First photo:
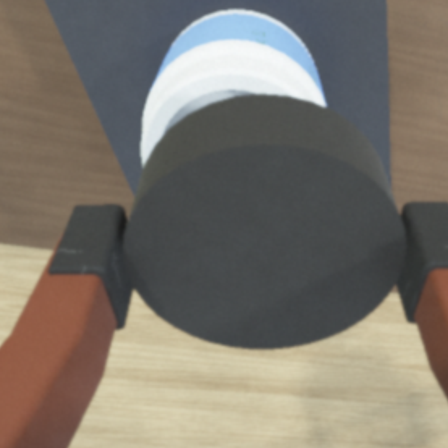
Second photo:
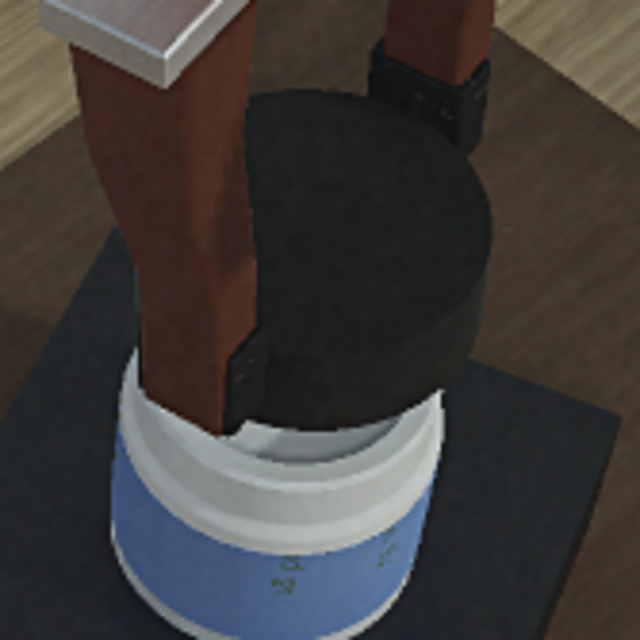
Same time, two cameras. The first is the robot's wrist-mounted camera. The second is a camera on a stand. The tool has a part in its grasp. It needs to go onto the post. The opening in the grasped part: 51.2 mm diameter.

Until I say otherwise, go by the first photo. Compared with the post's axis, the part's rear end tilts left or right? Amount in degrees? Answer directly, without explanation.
right, 1 deg
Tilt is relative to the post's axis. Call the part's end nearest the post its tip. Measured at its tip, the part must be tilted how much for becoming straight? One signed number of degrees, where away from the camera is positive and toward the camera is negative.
+4°
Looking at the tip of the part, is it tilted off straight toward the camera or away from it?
Toward
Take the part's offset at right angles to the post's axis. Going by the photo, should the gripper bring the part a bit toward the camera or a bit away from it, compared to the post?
A bit away from the camera, 4.9 mm.
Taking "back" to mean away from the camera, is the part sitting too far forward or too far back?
too far forward
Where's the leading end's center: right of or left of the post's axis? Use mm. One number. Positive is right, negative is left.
+7.2
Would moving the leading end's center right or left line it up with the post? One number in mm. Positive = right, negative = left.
-7.2
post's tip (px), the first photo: [236, 166]
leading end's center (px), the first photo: [265, 211]
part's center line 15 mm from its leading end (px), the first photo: [266, 258]
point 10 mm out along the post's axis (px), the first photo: [235, 185]
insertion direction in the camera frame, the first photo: [-0.04, -0.67, 0.74]
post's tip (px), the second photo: [290, 360]
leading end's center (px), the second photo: [307, 294]
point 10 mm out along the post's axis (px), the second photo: [296, 323]
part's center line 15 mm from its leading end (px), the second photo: [312, 230]
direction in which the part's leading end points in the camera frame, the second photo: [0.03, 0.68, 0.73]
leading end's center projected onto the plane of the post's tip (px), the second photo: [288, 403]
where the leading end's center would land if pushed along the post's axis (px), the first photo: [263, 150]
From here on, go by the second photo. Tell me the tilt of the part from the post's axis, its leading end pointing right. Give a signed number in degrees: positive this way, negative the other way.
+4
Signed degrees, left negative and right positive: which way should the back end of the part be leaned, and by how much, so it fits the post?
+4°
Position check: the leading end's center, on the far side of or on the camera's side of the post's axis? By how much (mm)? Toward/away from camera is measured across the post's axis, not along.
camera's side, 8.7 mm
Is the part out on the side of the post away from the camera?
No
